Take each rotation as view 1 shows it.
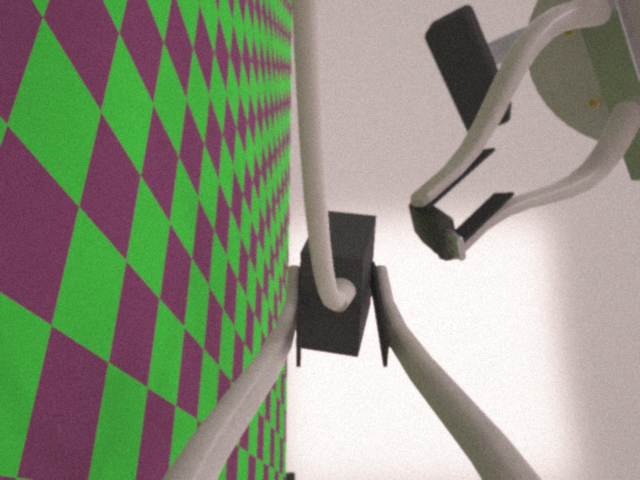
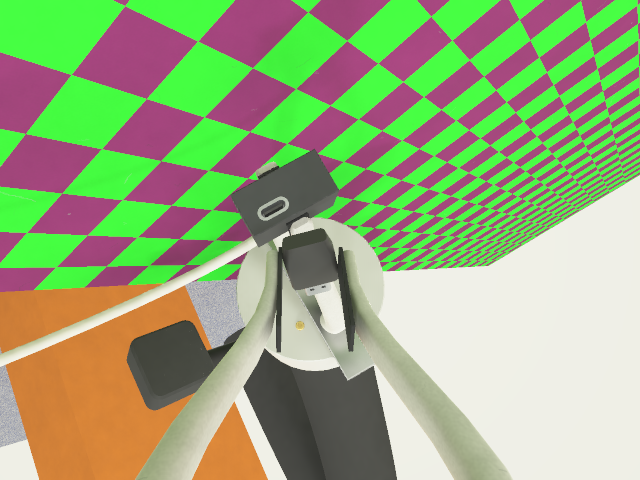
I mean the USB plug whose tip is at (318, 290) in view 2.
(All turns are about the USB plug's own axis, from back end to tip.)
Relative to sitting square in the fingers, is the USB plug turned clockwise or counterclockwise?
clockwise
